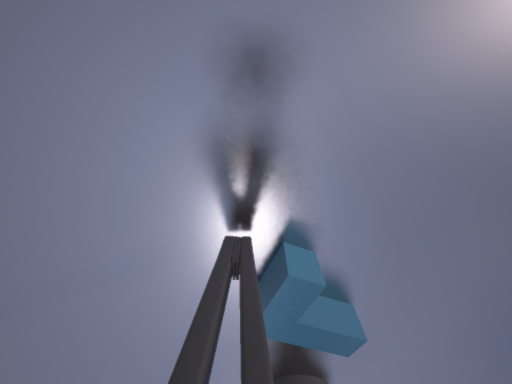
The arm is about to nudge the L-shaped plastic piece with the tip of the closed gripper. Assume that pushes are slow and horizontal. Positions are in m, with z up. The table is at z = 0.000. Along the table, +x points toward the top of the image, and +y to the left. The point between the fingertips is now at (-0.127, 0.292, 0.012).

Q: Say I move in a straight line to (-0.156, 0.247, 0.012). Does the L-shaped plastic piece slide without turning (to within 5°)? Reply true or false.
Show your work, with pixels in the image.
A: The push goes from (238, 244) to (298, 274).
In the image, it goes mostly right.
The center of mass is at (300, 307).
The push's line passes above the center of mass.
Pushing right, above the center of mass, turns it clockwise.
Answer: false

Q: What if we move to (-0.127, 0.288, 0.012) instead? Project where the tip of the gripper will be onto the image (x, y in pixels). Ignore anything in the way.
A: (243, 245)

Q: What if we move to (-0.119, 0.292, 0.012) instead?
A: (237, 236)

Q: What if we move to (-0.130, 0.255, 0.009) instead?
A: (289, 244)

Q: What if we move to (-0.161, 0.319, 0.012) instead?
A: (203, 279)
